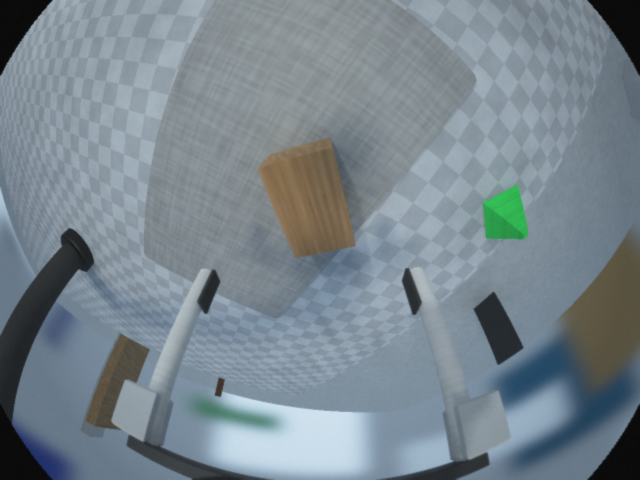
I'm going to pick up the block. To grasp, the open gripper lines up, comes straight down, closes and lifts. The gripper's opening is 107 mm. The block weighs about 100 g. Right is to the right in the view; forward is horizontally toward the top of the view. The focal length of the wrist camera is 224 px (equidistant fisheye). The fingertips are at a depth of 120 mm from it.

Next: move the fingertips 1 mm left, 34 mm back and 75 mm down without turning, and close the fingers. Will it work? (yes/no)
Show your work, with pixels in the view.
Open fingertips: (255, 243) and (371, 241)
Their height above the table: 23 mm
Way in: clear.
The fingers overlap it by 16 mm from their tips.
They meet a corner or a slope.
That's too steep for friction to hold.
Answer: no

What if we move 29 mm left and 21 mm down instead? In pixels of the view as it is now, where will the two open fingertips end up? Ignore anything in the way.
(193, 251) and (349, 250)

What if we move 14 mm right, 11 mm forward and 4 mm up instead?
(232, 268) and (432, 264)
